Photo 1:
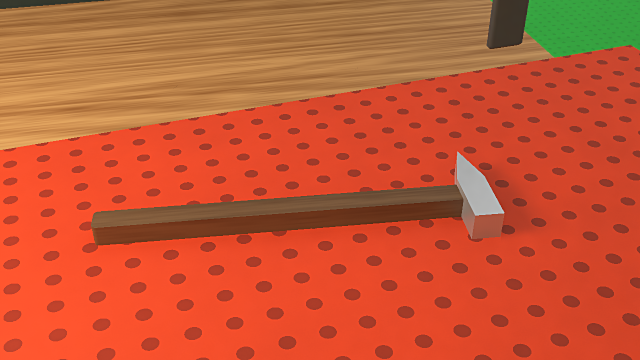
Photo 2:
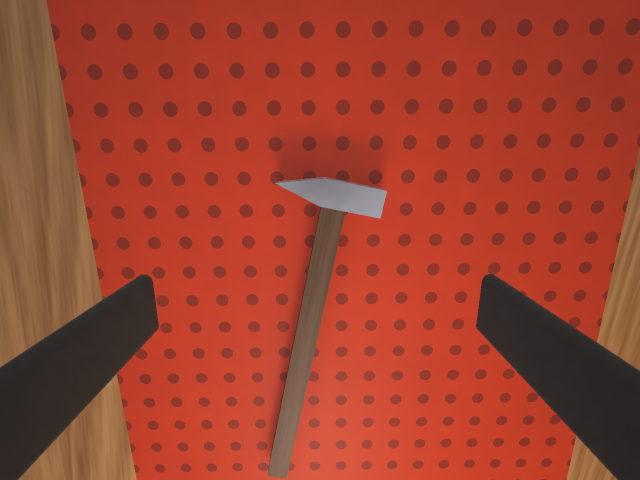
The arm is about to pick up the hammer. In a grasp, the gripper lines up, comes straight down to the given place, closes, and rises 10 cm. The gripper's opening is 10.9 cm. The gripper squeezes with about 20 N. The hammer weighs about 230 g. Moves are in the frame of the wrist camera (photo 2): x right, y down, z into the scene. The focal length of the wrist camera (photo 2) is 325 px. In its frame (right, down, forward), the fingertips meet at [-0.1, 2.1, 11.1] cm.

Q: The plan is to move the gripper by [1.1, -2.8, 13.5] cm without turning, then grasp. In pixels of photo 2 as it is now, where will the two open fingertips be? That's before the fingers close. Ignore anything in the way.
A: [261, 230] and [405, 230]

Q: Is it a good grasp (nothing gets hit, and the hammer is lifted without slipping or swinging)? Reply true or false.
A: true

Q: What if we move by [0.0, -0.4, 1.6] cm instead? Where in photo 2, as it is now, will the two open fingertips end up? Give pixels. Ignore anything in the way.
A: [177, 284] and [457, 284]

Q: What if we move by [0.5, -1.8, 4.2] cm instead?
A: [213, 247] and [445, 246]
